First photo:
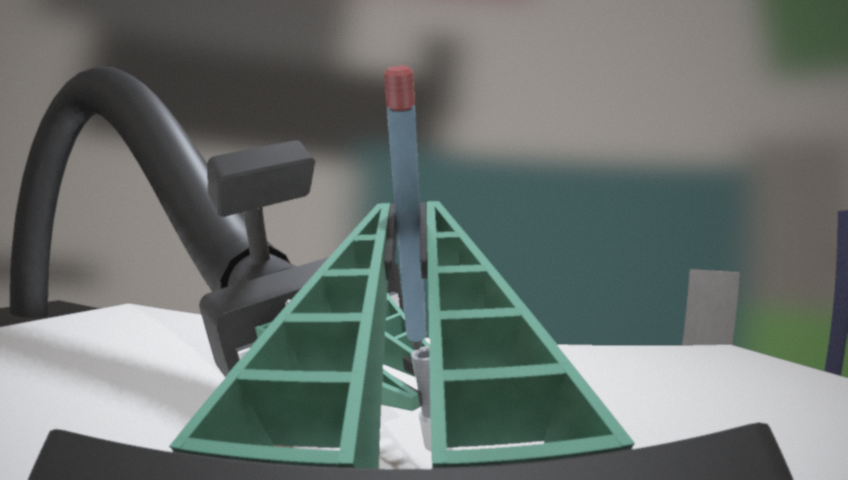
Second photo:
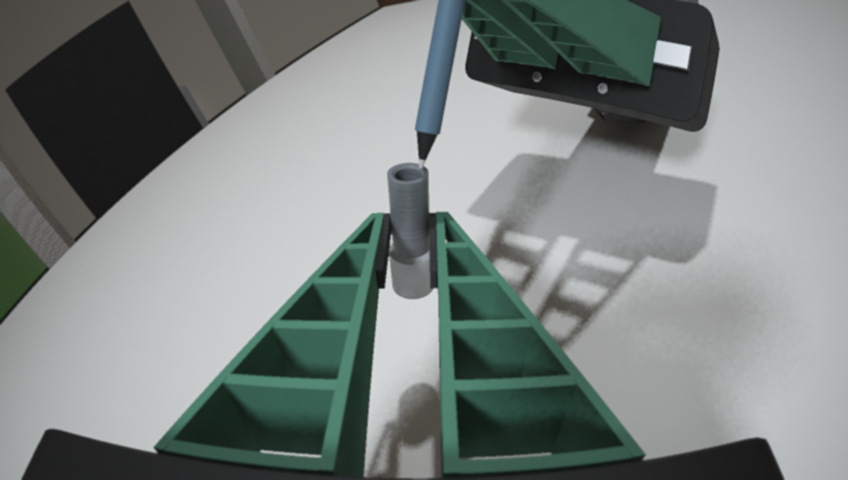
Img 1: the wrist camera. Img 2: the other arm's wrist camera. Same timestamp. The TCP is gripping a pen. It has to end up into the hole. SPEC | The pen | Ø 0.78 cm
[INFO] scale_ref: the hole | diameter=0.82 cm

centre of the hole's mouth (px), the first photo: (426, 352)
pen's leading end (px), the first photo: (417, 352)
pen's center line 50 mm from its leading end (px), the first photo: (410, 256)
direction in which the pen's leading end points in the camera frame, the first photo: [0.04, 0.81, 0.59]
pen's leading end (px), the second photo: (420, 168)
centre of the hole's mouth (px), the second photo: (407, 172)
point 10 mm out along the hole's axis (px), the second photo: (406, 143)
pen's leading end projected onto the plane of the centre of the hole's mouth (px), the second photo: (420, 173)
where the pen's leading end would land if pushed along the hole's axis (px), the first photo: (418, 356)
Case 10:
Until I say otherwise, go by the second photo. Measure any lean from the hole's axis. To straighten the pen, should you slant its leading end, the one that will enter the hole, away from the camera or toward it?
away
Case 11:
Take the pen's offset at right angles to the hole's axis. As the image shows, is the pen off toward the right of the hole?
Yes
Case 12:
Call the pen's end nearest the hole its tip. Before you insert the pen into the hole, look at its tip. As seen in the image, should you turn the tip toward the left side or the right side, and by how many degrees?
The right side, 12 degrees
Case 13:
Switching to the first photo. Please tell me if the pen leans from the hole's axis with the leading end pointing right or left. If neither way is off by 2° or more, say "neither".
left
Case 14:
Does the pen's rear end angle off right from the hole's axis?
yes
